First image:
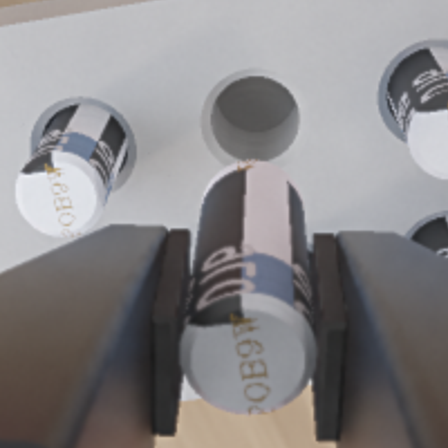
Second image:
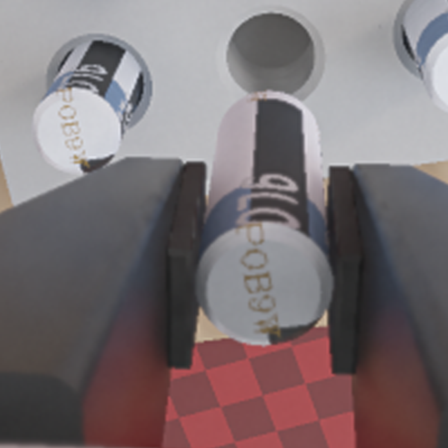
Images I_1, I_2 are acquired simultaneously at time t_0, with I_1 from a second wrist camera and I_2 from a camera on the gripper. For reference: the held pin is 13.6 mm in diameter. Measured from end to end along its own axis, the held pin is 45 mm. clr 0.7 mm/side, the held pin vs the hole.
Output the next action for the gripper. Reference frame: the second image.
It's lined up and straight, so push it straight in.
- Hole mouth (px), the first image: (255, 122)
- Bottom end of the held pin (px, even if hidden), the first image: (252, 206)
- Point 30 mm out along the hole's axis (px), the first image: (253, 180)
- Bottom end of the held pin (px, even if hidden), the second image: (268, 136)
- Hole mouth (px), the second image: (270, 59)
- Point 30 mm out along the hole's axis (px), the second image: (268, 117)
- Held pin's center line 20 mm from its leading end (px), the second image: (266, 194)
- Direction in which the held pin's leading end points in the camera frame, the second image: [0.05, -0.41, 0.91]
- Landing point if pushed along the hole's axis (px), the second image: (270, 56)
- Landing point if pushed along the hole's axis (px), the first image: (255, 125)
